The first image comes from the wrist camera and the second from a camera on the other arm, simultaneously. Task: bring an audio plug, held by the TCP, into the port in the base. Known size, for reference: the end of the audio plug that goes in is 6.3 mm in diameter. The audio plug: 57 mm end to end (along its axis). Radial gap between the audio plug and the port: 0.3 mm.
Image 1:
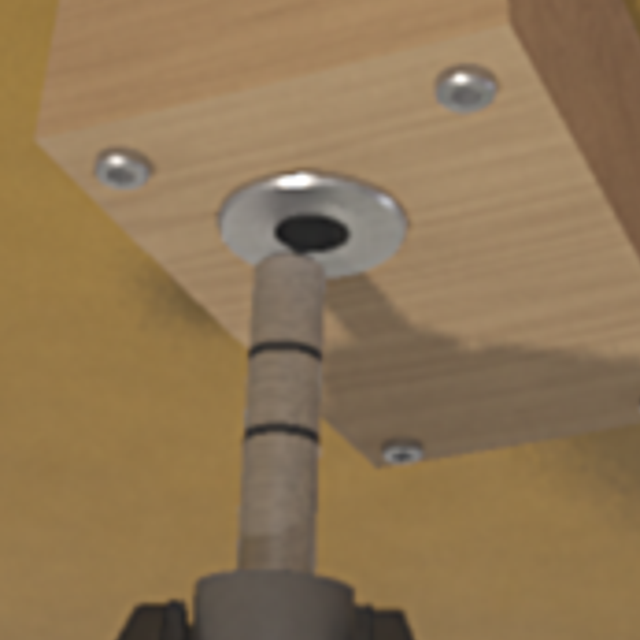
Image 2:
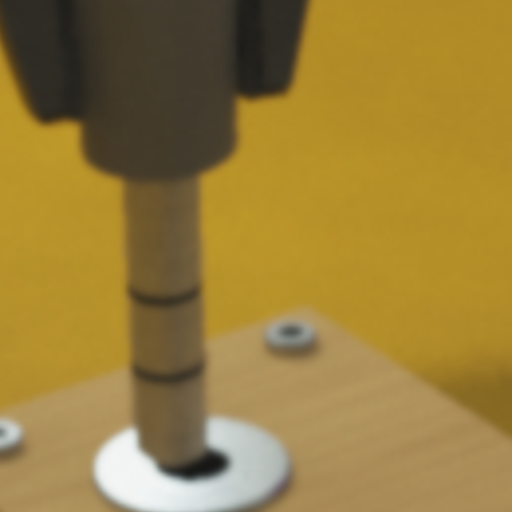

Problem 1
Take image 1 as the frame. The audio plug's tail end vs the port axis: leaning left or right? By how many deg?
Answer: 0 deg
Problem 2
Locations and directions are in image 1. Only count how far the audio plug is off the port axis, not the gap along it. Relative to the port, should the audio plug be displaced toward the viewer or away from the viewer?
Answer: Toward the viewer
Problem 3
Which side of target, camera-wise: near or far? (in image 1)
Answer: Far.
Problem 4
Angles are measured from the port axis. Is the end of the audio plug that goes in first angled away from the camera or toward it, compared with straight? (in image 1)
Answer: toward
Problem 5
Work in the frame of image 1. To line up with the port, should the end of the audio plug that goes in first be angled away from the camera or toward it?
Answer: away
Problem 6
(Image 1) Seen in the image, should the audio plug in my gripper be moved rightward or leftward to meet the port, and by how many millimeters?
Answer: Rightward, 2 mm
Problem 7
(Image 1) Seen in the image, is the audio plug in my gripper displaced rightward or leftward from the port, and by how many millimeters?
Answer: Leftward, 2 mm
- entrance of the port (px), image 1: [312, 233]
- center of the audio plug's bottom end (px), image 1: [289, 262]
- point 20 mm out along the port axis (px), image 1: [304, 440]
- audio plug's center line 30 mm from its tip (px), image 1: [274, 590]
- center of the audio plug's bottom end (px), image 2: [171, 453]
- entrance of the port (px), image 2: [192, 464]
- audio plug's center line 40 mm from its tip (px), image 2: [154, 33]
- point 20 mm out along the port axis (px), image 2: [184, 256]
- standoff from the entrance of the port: 2 mm
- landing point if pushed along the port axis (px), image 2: [172, 475]
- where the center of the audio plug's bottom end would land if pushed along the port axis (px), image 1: [290, 241]
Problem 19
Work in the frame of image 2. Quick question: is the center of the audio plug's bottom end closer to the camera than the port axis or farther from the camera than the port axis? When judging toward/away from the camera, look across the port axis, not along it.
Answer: closer
